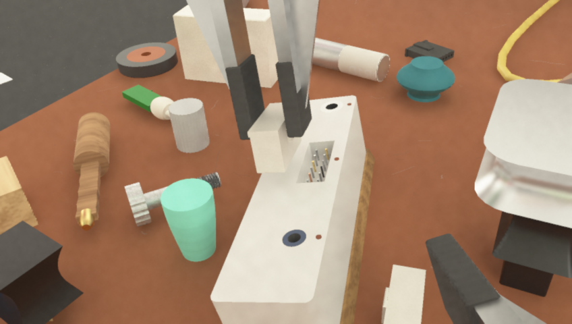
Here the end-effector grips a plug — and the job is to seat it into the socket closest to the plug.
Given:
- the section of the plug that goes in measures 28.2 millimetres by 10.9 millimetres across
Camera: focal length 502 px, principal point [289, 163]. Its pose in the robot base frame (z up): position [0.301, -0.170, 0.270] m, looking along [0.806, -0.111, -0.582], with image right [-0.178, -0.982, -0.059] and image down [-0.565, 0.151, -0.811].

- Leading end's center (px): [280, 156]
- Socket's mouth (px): [316, 160]
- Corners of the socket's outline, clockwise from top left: [309, 142], [334, 140], [324, 181], [295, 183]
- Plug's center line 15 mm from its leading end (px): [274, 121]
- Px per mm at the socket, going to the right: 2.5
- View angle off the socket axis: 57°
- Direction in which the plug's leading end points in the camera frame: [0.15, 0.89, 0.42]
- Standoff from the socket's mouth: 7.6 mm
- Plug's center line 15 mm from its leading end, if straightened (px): [271, 123]
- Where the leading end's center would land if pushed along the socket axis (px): [285, 172]
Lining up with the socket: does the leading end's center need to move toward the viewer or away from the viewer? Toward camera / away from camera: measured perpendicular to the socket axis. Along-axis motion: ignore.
Away
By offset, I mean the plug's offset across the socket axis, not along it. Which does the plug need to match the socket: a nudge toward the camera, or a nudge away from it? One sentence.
It needs a nudge away from the camera.
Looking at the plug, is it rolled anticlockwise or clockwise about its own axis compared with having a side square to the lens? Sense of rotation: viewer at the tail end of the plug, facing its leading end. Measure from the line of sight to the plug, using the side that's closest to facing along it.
Clockwise
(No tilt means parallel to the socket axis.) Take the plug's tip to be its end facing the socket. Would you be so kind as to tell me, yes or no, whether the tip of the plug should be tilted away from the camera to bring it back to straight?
Yes
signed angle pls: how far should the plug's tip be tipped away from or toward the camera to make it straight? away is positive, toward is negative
+7°
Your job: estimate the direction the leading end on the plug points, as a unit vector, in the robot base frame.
[-0.19, -0.06, -0.98]
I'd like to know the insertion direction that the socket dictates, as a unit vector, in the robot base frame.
[-0.07, -0.16, -0.98]
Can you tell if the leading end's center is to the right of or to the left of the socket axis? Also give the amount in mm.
Left, 13.2 mm
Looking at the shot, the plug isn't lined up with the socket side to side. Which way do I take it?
Right
